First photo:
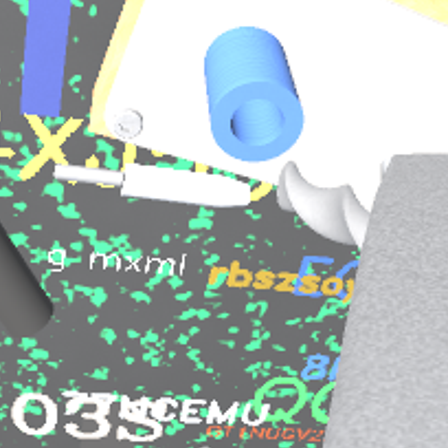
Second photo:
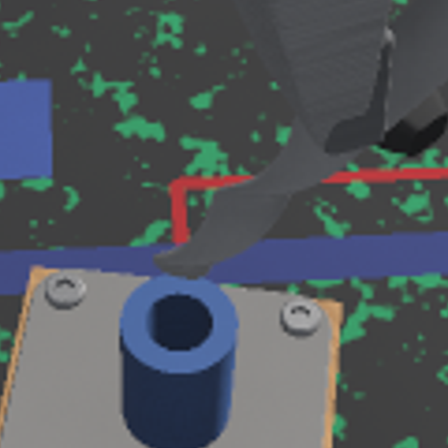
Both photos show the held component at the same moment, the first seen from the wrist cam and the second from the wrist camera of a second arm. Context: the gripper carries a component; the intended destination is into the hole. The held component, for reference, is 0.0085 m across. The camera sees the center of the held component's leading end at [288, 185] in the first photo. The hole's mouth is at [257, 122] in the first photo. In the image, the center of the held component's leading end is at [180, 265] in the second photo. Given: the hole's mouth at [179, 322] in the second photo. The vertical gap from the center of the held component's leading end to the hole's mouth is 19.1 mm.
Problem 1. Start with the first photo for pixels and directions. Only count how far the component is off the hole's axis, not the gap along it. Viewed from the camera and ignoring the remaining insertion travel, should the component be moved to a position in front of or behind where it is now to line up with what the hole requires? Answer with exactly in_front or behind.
in_front
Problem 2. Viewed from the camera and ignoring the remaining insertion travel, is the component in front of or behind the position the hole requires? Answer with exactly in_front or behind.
behind
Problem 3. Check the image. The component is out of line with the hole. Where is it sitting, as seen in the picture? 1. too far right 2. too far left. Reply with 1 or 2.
1
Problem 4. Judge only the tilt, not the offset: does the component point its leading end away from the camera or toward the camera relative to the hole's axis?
away
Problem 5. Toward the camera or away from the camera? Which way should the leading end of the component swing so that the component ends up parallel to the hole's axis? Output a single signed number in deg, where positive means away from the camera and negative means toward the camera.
-19
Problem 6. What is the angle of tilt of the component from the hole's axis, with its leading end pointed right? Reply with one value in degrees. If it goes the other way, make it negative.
-18
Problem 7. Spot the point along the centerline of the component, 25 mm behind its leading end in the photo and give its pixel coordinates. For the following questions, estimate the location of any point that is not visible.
[354, 219]
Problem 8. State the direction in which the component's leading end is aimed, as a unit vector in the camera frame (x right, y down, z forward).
[-0.38, -0.31, 0.87]
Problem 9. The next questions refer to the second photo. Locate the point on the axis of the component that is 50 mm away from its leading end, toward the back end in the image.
[382, 84]
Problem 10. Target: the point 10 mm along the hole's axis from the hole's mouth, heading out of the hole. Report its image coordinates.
[180, 283]
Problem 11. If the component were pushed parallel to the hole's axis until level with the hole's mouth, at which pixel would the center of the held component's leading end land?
[178, 341]
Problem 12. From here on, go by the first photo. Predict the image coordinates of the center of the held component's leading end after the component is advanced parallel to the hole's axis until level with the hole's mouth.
[273, 126]
